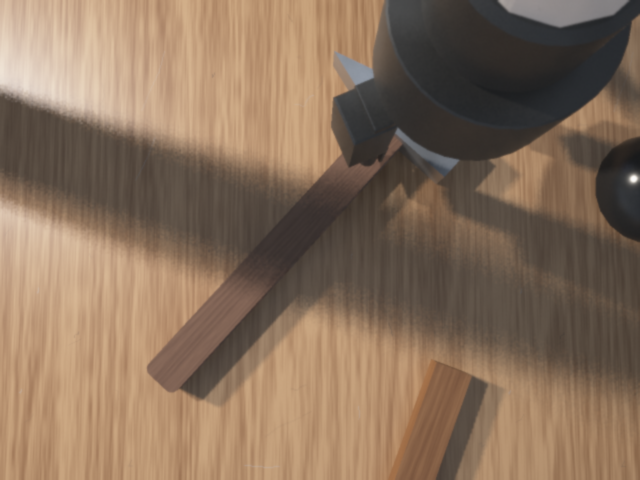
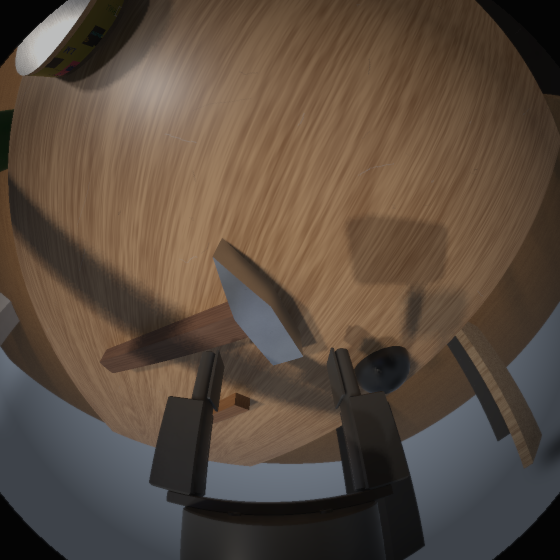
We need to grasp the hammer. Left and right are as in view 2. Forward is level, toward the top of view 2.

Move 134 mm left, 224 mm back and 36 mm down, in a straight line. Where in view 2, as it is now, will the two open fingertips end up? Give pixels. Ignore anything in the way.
(174, 414) and (213, 419)

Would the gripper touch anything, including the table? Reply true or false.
true
